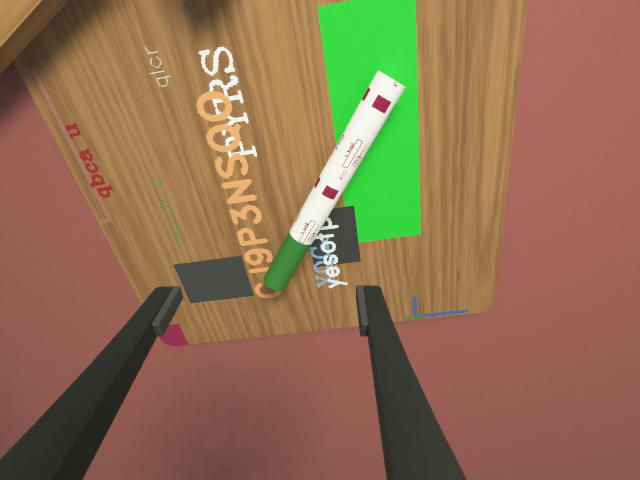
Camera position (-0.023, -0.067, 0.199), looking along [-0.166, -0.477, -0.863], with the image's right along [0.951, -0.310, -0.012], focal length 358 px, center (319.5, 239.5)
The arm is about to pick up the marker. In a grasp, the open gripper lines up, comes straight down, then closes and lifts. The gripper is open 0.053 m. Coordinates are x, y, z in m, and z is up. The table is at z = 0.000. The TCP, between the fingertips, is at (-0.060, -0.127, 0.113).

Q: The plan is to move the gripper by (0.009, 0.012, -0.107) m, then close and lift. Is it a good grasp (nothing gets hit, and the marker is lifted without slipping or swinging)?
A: No.

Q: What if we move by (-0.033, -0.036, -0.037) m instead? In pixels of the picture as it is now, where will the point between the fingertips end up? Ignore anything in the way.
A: (243, 317)

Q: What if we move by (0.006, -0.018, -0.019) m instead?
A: (309, 291)

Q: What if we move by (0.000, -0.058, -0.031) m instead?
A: (325, 343)

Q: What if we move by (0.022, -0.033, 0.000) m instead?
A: (365, 348)

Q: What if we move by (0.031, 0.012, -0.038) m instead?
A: (349, 179)
